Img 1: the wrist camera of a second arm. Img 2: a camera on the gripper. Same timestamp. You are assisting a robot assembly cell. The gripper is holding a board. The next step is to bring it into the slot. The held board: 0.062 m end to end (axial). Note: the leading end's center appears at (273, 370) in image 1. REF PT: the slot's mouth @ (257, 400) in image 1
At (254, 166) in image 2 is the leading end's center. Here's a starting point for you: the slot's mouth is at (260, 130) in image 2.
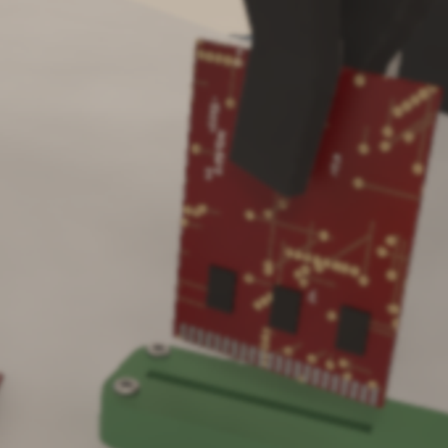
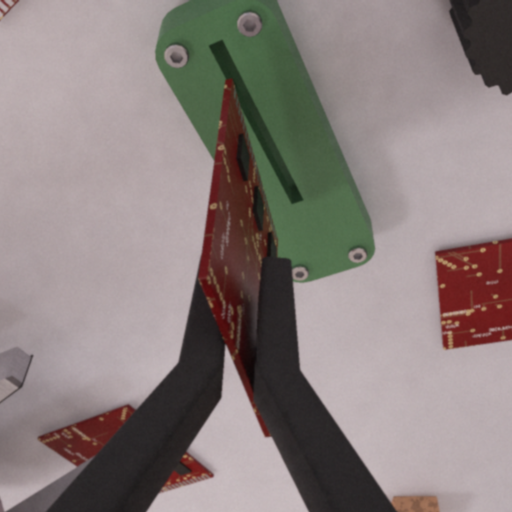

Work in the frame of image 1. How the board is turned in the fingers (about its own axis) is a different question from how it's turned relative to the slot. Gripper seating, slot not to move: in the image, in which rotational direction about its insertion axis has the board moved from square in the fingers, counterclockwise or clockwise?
Counterclockwise
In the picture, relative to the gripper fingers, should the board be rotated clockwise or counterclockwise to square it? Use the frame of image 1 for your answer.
It should be rotated clockwise.
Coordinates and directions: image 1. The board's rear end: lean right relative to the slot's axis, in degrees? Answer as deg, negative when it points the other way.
-1
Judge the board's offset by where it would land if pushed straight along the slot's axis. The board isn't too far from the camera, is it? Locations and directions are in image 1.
No, it isn't.
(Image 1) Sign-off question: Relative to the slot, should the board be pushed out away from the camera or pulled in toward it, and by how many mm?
Out away from the camera, 3.5 mm
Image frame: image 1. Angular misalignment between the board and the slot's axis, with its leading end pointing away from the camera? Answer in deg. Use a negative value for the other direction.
+1
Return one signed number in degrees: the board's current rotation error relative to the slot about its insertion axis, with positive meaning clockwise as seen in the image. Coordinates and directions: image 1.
11
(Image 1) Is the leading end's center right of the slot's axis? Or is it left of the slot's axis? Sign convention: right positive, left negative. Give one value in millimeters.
+2.5
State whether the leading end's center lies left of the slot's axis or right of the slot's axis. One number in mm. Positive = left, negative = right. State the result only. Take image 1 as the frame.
-2.5
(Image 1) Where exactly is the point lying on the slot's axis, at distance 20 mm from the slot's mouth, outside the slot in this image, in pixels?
(269, 313)
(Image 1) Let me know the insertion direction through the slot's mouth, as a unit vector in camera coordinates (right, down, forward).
[-0.12, 0.92, 0.38]
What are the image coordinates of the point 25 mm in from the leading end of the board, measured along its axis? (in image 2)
(249, 235)
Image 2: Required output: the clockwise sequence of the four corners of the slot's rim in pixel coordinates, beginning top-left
(208, 45), (222, 39), (303, 200), (291, 204)
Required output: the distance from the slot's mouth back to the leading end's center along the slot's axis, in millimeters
9.4 mm
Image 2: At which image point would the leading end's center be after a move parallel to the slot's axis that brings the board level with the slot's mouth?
(254, 144)
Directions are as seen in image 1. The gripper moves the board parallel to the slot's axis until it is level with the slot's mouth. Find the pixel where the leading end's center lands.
(267, 411)
